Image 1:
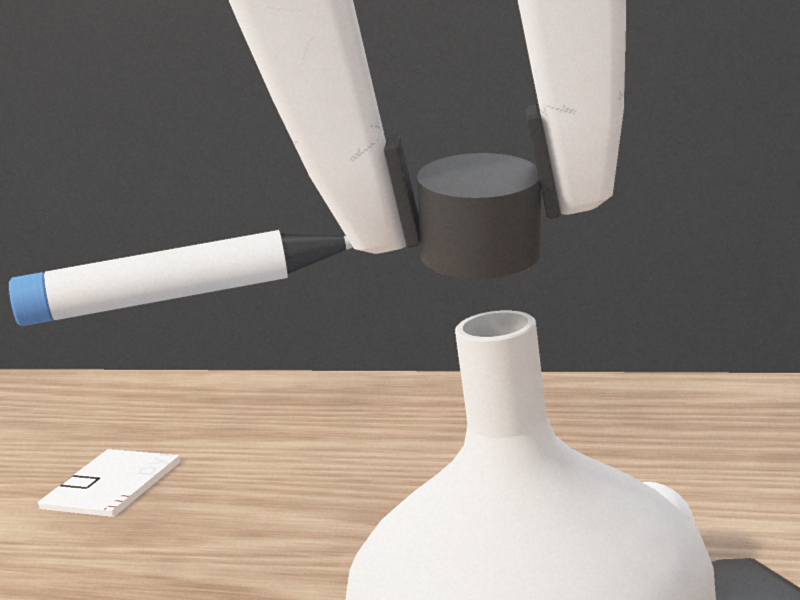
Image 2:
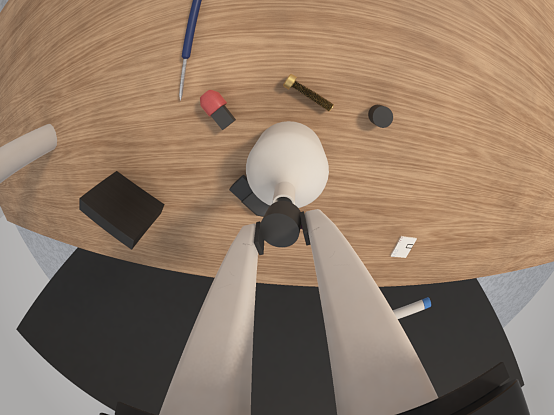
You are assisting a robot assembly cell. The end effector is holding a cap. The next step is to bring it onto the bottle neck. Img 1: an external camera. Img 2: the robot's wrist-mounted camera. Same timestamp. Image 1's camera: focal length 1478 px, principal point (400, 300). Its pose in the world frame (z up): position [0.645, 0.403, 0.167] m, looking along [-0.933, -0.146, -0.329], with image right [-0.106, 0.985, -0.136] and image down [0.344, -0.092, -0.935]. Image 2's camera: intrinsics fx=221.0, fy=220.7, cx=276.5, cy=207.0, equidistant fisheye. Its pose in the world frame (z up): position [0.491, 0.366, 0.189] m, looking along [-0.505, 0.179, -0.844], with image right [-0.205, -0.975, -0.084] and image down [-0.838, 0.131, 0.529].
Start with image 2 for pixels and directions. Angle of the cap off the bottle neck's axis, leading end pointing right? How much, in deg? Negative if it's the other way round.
7.4

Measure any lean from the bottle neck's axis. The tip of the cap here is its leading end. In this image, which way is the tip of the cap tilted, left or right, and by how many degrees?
Right, 7.4 degrees

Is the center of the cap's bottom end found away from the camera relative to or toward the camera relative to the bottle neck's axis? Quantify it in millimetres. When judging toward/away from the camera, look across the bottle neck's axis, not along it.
0 mm

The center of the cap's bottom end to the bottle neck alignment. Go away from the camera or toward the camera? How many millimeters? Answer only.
0 mm

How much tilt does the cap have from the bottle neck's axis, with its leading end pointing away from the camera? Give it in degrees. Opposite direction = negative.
4.0

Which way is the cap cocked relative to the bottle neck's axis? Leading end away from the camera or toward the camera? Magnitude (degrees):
4.0° away

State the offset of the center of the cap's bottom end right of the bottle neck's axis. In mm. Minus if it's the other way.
1

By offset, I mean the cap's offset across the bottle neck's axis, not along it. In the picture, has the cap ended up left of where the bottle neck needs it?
No
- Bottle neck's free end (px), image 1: (495, 324)
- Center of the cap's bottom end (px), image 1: (480, 254)
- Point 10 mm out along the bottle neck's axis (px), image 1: (487, 263)
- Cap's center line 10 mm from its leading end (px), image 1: (479, 193)
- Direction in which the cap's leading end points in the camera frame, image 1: [0.04, 0.90, 0.44]
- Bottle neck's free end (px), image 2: (283, 204)
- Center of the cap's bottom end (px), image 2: (284, 217)
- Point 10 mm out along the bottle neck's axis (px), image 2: (282, 215)
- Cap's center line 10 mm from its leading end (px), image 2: (280, 227)
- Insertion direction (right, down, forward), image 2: [0.08, -0.53, 0.84]
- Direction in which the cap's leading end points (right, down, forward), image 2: [0.21, -0.45, 0.87]
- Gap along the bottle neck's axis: 11 mm
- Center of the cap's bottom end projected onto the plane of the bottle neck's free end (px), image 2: (285, 205)
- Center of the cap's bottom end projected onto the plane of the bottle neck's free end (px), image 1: (489, 323)
